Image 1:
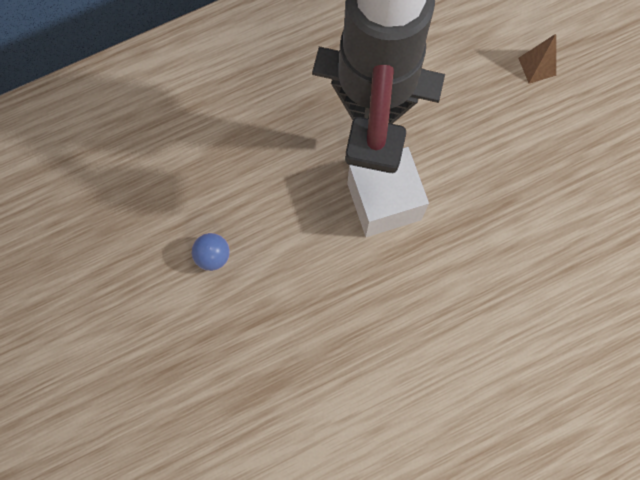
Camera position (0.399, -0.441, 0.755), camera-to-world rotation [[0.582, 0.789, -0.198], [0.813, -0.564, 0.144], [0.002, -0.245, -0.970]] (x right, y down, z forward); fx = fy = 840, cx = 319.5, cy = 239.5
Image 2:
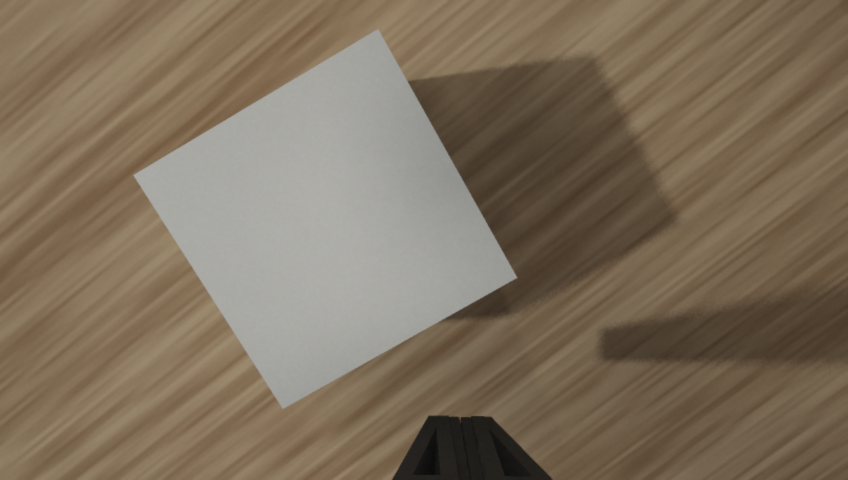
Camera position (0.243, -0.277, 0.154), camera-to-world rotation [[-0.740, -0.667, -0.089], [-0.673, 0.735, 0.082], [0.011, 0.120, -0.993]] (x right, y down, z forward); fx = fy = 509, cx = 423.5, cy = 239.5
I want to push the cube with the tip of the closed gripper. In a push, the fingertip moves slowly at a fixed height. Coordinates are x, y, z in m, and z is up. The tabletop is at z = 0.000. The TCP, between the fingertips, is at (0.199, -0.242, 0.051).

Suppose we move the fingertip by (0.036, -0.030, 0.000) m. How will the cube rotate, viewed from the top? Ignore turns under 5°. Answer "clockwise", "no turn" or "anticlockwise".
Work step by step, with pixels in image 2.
The push goes from (459, 437) to (429, 225).
In image 2, it goes mostly up.
The center of mass is at (347, 216). Projected to the push's height, it's at (332, 225).
The push's line passes right of the center of mass.
Pushing up, right of the center of mass, turns it counterclockwise.
Answer: anticlockwise
